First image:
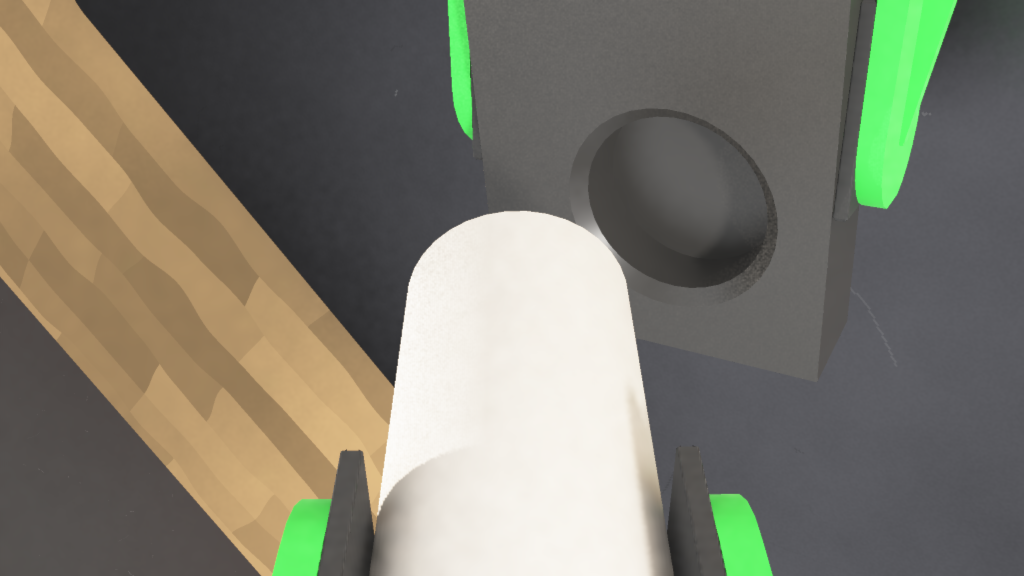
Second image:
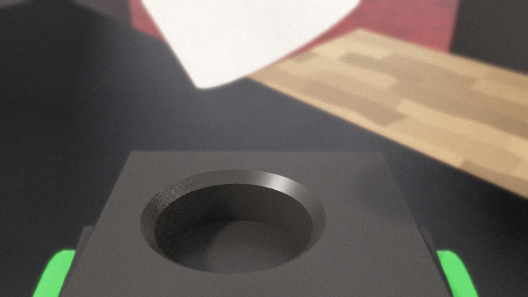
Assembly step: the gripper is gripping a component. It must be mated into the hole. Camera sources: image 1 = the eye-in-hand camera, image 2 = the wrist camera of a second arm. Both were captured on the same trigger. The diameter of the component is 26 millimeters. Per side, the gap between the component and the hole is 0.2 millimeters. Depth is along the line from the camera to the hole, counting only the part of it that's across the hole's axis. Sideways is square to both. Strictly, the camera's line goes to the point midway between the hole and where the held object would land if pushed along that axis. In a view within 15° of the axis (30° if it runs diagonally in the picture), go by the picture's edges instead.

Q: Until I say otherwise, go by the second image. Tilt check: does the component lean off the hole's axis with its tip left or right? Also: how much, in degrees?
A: 30° right

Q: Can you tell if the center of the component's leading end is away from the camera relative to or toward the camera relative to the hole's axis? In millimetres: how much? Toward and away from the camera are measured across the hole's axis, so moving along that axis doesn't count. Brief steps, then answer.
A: The second image: tip at (276, 35), hole at (234, 213)
The first image: tip at (517, 305), hole at (668, 212)
Let g be the gap along the axis, d the offset away from the second image's camera, and s the offset to the right in the second image
s ≈ 6.4 mm
In the second image it looks 24.0 mm out along the axis: 0.84 g + 0.55 d - 0.02 s = 24.0
In the first image it looks -6.5 mm across the axis (right is positive): 0.58 d - 0.82 s = -6.5
Solving: g = 30.1 mm, d = -2.2 mm
So: 2.2 mm toward

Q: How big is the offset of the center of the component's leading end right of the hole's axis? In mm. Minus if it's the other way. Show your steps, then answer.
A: Tip at (276, 35), hole at (234, 213)
Gap along the axis ≈ 30.4 mm
Pushed straight in, it lands at (272, 221)
Its miss has a component of 38.9 px right
Scale that way ≈ 6.1 px/mm
Offset = 38.9 / 6.1 = 6.4 mm
So: 6.4

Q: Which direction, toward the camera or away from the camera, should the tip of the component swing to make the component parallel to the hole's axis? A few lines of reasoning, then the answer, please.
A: If it were straight, the component would be seen about 76° from end-on
It's seen about 79° from end-on
Its back end leans 79 - 76 = 3° away from the camera, so its tip points toward the camera
So: Away

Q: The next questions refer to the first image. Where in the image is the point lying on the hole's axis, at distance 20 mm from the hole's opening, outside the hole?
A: (605, 287)

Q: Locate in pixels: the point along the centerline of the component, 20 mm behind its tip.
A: (519, 422)

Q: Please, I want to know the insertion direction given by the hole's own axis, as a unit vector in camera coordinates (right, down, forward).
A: [0.49, -0.51, 0.70]

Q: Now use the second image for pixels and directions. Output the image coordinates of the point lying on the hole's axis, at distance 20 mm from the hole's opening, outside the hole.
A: (231, 100)

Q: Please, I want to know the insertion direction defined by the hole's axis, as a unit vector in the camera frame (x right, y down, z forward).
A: [-0.01, 0.90, 0.44]

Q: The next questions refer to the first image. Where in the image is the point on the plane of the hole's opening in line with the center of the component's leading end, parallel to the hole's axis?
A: (625, 190)

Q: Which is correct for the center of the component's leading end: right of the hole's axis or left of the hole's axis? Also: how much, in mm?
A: 6.5 mm left
